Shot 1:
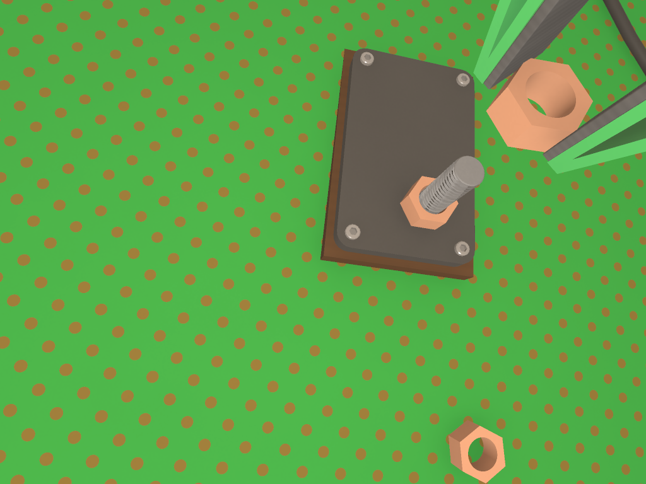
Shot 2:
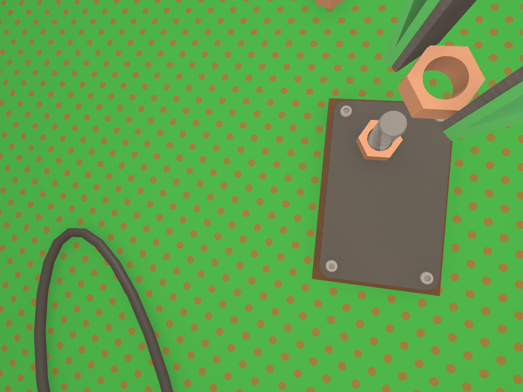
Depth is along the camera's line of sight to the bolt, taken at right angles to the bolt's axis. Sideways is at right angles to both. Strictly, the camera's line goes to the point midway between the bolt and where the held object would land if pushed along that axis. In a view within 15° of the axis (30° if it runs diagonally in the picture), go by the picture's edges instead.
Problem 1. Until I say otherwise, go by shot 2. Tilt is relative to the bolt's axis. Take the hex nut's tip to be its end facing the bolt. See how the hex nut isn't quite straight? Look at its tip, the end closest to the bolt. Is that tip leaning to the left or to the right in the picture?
Left
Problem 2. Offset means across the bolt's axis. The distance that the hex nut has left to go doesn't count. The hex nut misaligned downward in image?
No
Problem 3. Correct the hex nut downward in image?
Yes
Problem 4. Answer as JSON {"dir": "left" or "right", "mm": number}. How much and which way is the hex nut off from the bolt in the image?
{"dir": "right", "mm": 3.5}
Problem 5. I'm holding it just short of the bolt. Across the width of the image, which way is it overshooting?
To the right.
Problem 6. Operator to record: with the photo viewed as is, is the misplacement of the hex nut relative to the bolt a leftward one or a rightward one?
Rightward
